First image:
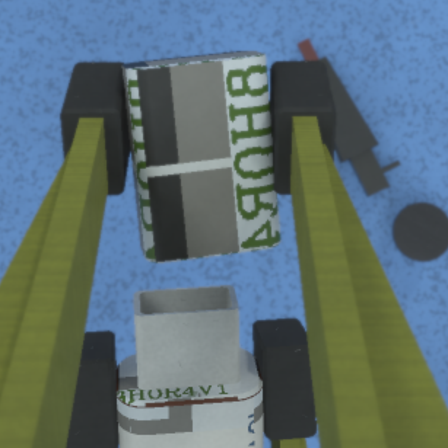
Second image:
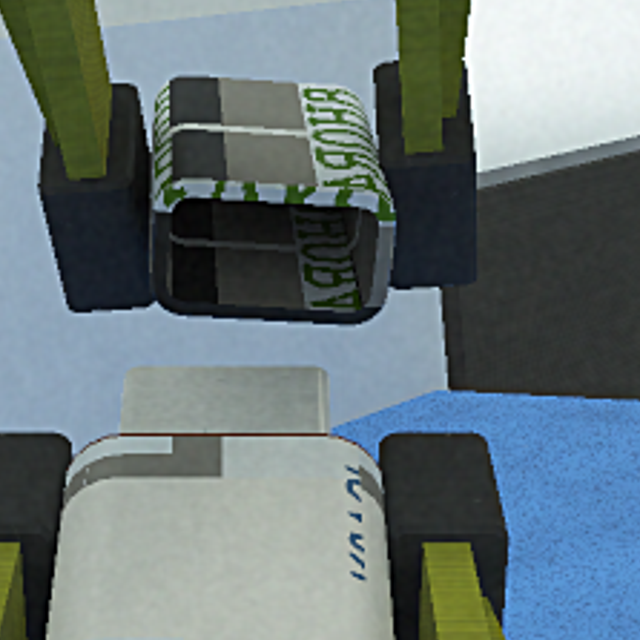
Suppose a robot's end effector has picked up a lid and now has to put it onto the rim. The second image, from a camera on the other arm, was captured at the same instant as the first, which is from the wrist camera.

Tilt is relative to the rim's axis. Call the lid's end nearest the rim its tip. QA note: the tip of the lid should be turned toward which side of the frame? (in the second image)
Left
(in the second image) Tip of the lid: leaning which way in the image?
Right
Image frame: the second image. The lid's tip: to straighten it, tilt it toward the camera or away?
Away, by 9°.
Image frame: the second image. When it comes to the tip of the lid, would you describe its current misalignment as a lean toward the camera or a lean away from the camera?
Toward
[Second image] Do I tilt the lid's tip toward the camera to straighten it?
No.
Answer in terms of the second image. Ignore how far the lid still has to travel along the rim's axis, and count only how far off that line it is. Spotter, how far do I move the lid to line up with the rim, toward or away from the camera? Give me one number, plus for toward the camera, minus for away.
-7.0 mm
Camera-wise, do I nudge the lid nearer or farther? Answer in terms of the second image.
farther
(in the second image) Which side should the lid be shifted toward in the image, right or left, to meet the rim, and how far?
Left, 3.7 mm
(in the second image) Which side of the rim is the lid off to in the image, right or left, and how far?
Right, 3.7 mm
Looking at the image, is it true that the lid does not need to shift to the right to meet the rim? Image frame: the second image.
Yes
